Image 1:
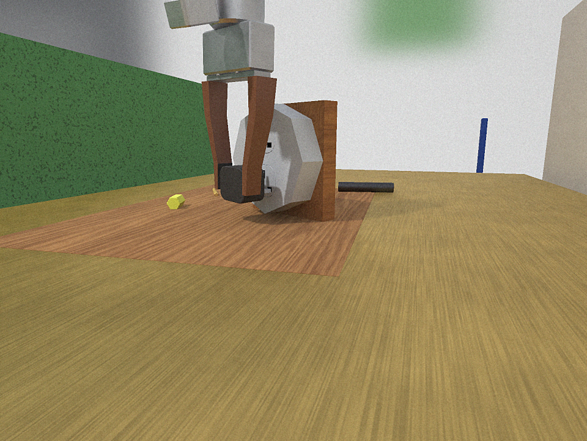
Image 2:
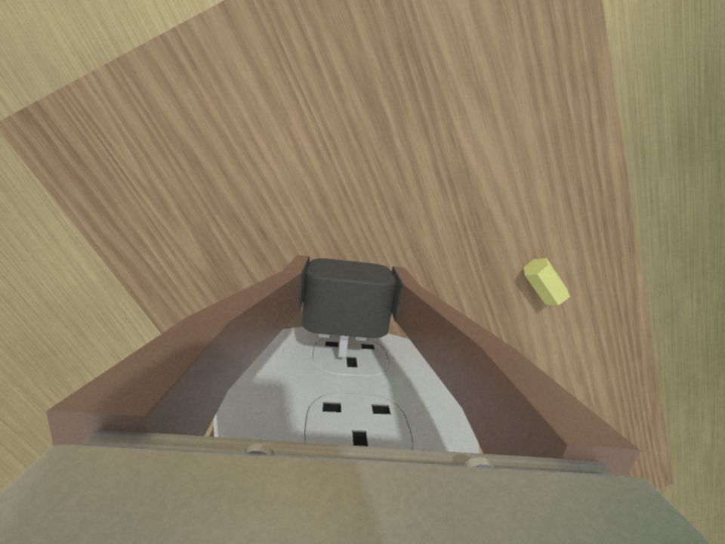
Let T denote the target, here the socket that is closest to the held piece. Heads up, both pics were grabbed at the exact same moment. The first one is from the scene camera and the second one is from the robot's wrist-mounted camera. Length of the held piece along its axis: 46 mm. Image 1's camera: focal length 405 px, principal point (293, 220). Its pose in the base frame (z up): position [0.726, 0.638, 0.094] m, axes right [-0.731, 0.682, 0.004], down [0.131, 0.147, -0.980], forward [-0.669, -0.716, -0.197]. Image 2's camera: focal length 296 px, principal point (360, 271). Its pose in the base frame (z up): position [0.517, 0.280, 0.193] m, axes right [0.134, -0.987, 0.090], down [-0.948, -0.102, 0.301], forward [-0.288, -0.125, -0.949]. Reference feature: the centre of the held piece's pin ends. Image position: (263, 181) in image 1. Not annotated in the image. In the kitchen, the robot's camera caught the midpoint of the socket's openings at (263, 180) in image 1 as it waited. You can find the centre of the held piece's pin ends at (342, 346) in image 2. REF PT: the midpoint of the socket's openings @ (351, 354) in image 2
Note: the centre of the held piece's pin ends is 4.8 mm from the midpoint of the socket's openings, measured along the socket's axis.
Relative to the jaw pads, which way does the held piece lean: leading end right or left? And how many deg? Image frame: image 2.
1° right
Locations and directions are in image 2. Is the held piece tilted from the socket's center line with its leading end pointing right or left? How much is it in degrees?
1° right
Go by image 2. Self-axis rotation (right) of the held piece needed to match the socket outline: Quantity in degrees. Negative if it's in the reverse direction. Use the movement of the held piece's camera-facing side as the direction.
2
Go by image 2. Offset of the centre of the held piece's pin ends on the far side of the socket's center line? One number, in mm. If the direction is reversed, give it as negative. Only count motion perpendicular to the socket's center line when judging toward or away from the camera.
-0.8
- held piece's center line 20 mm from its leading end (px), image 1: (249, 182)
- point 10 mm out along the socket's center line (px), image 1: (256, 181)
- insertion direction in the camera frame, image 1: [0.73, -0.13, 0.67]
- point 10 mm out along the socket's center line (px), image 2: (353, 339)
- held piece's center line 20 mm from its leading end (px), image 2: (345, 314)
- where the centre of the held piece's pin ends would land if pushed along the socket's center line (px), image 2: (341, 353)
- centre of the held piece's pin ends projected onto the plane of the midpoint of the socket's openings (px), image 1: (266, 180)
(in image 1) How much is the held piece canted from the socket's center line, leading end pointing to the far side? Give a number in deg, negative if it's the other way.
1
